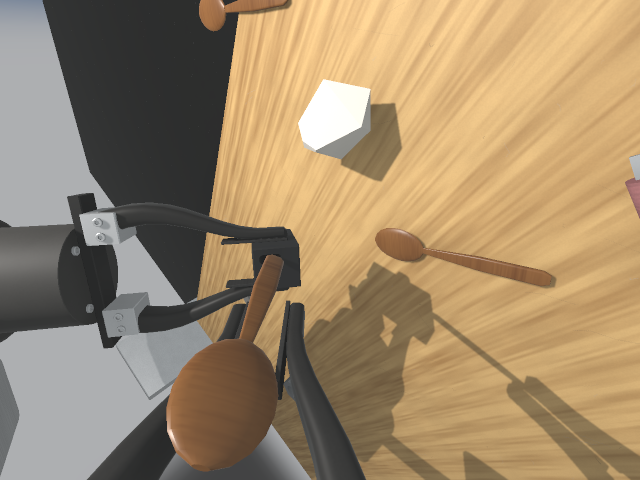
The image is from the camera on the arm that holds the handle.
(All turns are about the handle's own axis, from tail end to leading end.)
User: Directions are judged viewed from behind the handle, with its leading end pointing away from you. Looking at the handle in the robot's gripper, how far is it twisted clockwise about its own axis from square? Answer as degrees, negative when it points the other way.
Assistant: +22
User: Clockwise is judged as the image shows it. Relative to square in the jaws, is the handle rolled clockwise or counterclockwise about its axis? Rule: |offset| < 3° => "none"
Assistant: Clockwise
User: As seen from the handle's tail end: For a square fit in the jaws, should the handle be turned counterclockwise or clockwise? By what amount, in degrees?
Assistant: Counterclockwise, 22°
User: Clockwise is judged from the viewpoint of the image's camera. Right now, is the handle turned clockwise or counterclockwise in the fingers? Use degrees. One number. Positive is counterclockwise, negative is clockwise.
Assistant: -22
